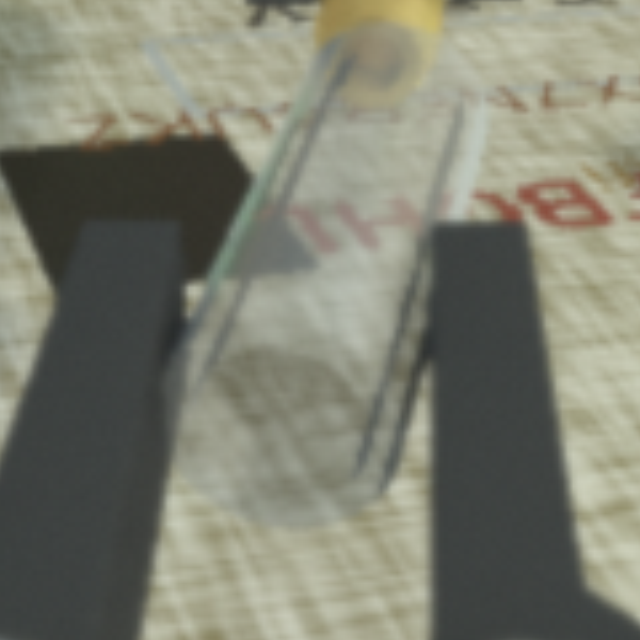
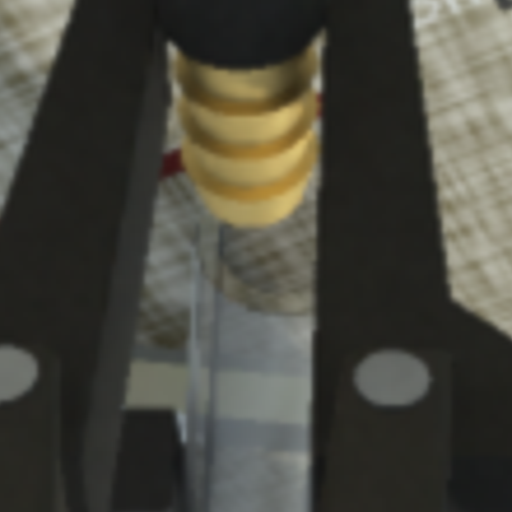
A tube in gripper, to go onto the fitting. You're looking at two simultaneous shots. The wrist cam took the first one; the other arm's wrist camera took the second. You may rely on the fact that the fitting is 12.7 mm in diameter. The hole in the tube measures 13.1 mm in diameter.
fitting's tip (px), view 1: (371, 63)
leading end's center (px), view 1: (393, 110)
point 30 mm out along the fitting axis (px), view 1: (341, 226)
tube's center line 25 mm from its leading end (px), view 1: (345, 244)
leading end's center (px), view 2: (283, 242)
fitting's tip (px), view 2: (251, 184)
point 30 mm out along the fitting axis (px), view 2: (260, 355)
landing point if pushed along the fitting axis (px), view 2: (281, 183)
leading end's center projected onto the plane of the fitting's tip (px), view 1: (401, 64)
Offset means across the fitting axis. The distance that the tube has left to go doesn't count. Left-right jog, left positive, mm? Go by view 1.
2.8 mm
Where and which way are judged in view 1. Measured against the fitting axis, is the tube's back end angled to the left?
yes
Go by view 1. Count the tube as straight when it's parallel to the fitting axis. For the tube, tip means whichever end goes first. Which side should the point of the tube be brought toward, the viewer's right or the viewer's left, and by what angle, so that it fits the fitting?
The viewer's left, 5°
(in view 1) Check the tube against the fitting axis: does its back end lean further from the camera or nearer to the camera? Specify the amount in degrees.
2 degrees nearer
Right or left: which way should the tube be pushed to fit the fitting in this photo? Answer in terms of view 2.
It should be pushed to the left.
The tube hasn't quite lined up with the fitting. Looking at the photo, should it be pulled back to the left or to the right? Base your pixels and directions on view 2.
It should be pulled back to the left.
